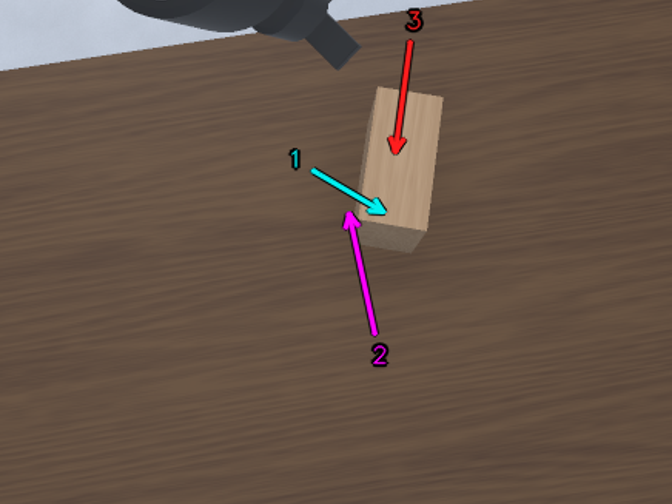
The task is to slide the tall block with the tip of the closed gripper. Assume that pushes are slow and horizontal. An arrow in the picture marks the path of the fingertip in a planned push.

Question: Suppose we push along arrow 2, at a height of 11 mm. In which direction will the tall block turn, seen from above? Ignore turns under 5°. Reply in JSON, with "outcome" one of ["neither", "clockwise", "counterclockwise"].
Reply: {"outcome": "clockwise"}
